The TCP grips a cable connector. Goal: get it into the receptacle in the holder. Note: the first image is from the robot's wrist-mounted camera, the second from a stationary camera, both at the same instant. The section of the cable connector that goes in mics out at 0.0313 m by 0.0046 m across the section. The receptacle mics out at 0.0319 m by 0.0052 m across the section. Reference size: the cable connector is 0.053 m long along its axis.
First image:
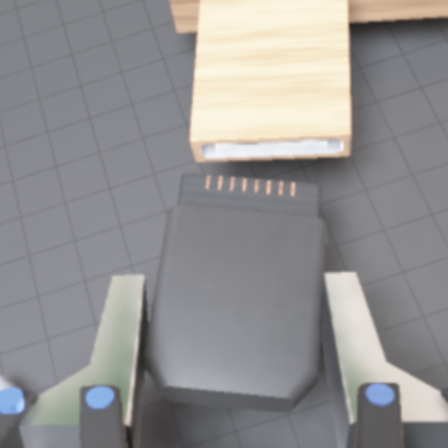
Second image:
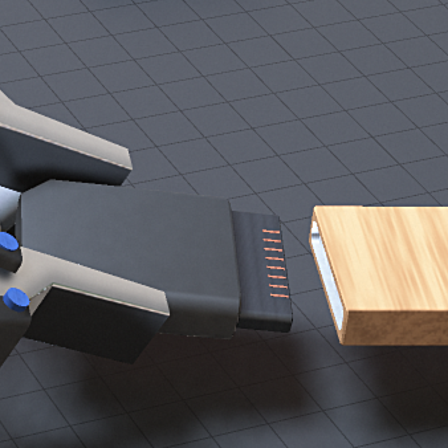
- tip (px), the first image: (250, 184)
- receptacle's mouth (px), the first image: (270, 148)
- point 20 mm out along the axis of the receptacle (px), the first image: (268, 225)
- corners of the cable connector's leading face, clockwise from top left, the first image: (181, 171), (322, 183), (319, 196), (181, 184)
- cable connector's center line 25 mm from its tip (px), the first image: (240, 278)
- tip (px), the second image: (283, 273)
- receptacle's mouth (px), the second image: (326, 274)
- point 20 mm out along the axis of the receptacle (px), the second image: (224, 274)
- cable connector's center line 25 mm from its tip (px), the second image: (158, 260)
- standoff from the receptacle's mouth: 7.4 mm
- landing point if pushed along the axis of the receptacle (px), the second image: (320, 273)
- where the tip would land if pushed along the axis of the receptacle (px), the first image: (251, 156)
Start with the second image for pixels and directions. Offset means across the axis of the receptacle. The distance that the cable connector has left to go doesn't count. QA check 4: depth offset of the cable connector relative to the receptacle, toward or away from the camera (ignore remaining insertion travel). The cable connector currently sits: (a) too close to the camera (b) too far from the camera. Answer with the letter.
b
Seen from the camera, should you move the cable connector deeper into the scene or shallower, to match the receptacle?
Shallower
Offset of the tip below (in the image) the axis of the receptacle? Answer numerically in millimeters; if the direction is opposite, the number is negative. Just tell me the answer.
-0.2
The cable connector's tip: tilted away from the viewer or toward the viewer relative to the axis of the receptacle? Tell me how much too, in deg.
0 degrees
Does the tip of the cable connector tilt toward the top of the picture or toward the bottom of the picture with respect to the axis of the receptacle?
down
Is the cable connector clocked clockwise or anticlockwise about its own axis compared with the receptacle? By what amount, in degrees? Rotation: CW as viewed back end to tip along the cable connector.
7 degrees clockwise
